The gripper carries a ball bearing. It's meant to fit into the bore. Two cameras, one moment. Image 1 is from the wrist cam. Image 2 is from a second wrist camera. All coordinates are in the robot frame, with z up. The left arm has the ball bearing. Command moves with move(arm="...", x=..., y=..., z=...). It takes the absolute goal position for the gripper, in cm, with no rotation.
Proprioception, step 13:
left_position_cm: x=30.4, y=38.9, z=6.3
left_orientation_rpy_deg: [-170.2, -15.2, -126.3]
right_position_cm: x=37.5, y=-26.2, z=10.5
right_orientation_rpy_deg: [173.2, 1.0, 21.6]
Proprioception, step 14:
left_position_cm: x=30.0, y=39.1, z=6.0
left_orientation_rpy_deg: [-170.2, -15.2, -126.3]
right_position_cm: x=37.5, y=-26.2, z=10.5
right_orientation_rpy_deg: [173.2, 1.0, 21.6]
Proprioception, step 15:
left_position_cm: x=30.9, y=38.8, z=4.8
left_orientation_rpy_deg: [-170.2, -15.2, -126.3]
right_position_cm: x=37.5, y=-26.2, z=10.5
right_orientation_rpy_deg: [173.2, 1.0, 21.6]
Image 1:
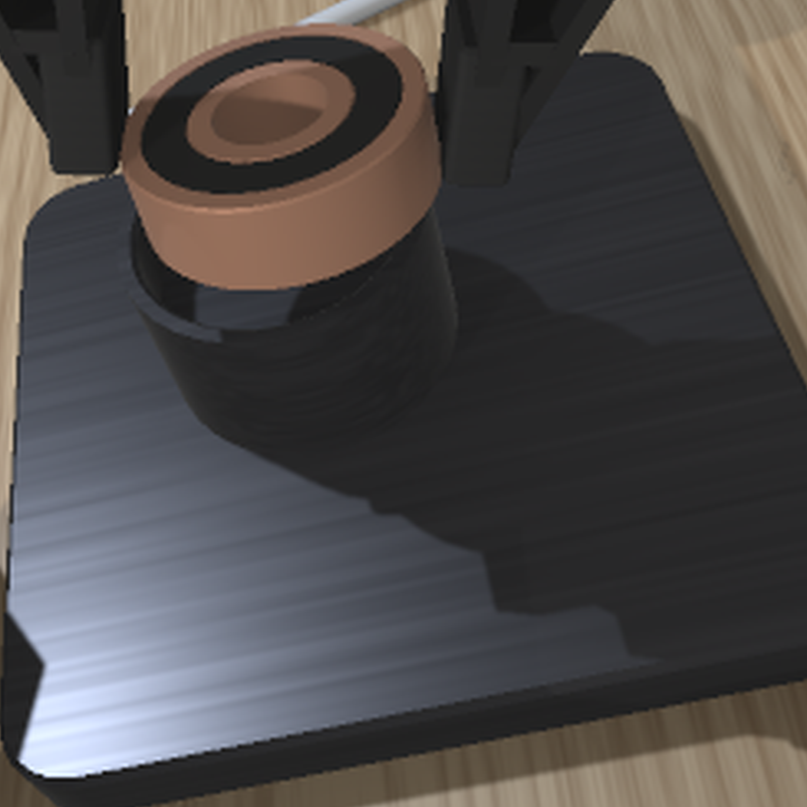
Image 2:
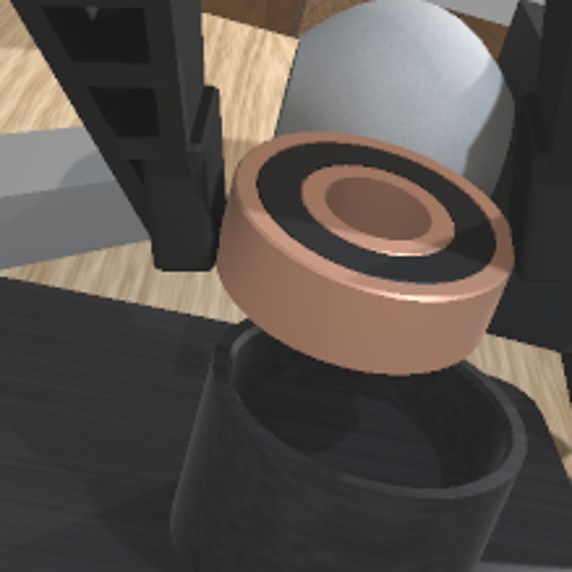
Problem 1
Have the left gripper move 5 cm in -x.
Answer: move(arm="left", x=25.9, y=38.8, z=4.8)

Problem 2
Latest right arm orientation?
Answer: [173.2, 1.0, 21.6]

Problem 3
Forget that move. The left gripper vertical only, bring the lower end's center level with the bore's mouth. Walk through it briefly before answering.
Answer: Now at x=30.9, y=38.8, z=4.8
Move by x=0.0, y=0.0, z=-1.0
x: 30.9 + 0.0 = 30.9
y: 38.8 + 0.0 = 38.8
z: 4.8 - 1.0 = 3.8
=> move(arm="left", x=30.9, y=38.8, z=3.8)

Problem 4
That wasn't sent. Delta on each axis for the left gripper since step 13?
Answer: x=0.5, y=-0.1, z=-1.5
